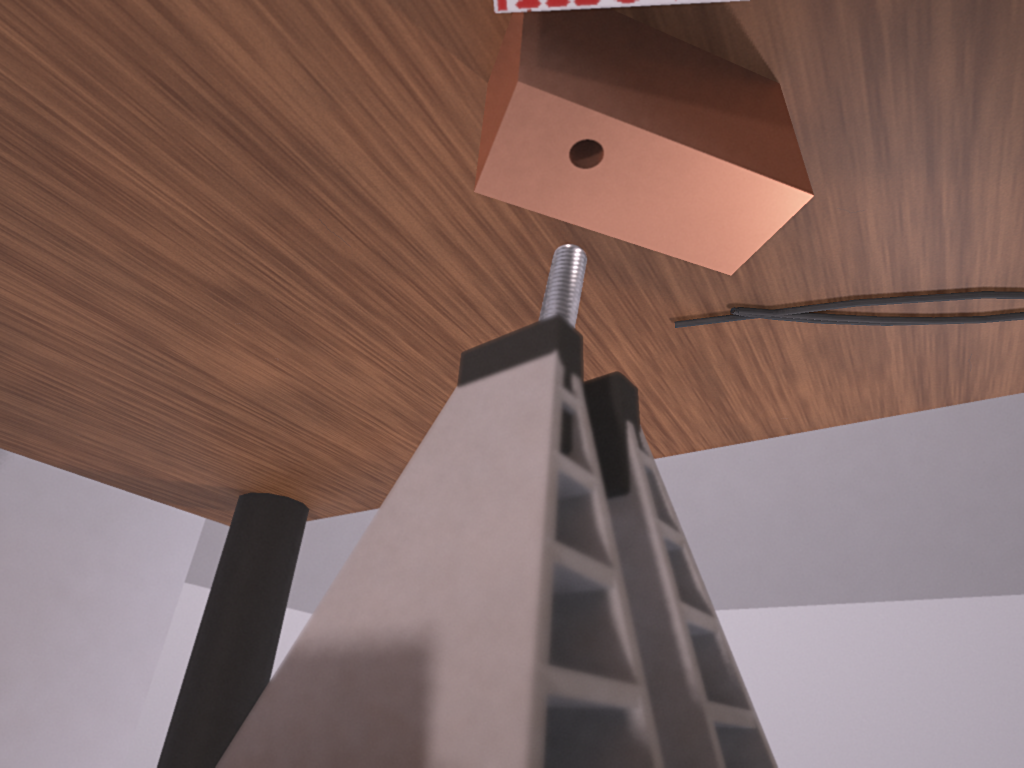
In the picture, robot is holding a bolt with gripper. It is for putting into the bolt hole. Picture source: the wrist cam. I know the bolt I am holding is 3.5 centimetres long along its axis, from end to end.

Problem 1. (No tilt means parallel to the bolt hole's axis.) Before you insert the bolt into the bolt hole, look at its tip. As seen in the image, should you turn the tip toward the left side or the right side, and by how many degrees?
The left side, 8 degrees

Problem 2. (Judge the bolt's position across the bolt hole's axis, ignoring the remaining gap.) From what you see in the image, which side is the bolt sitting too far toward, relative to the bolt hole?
The left

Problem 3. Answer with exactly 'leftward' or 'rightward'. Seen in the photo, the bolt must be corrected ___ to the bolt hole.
rightward

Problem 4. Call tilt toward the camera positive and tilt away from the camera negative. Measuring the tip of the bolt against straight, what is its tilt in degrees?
-4°

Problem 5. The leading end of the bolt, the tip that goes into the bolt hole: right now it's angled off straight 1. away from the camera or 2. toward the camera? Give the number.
1

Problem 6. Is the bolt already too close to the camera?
No

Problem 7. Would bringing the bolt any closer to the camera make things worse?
No

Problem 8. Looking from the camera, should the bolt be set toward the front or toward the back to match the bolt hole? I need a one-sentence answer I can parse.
It should be set toward the front.
